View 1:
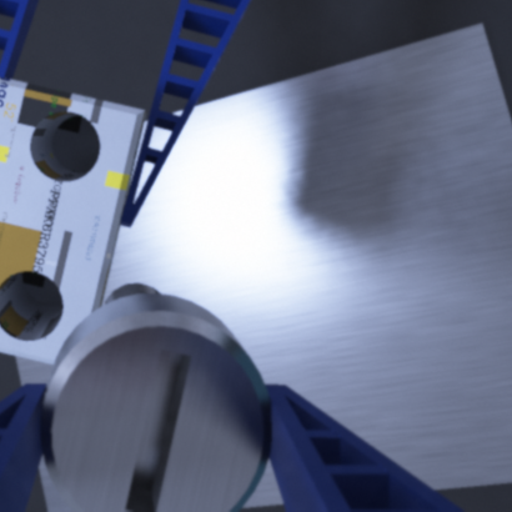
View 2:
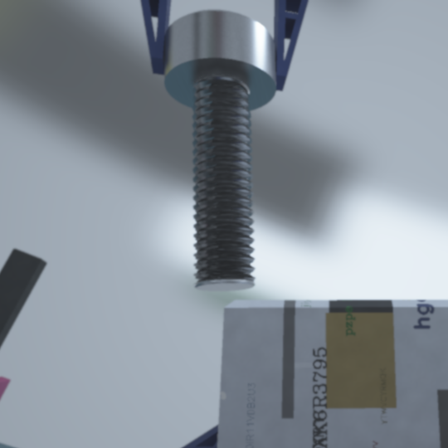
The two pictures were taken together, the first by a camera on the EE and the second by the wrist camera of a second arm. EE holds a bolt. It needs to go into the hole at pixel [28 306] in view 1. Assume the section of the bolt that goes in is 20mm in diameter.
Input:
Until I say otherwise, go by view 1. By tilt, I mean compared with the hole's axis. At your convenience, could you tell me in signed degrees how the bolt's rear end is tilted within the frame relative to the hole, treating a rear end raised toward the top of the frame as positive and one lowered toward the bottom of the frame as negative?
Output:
+2°
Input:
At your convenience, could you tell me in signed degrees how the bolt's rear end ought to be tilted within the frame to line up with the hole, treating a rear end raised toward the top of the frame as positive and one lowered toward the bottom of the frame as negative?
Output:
-2°
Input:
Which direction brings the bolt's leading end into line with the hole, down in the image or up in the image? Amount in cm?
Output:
Up, 0.02 cm
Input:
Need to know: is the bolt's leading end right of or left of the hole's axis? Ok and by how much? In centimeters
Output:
Right, 3.17 cm
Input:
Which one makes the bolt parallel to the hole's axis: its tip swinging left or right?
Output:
Right
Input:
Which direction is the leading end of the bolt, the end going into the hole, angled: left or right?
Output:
left
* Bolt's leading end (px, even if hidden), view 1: (135,317)
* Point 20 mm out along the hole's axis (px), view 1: (16,323)
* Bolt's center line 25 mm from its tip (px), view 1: (139,339)
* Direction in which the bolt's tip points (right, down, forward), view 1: [-0.04, 0.03, 1.00]
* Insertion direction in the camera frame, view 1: [0.02, -0.01, 1.00]
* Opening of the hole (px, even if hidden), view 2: (321,328)
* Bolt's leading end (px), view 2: (225,287)
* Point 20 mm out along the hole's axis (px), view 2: (321,269)
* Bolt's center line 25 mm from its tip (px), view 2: (223,212)
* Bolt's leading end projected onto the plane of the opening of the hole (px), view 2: (223,326)
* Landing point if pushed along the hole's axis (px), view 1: (136,307)
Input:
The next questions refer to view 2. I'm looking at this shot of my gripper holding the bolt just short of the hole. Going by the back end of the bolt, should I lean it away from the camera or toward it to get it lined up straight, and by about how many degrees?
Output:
Away from the camera, 2°
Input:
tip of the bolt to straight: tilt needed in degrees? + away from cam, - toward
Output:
-2°
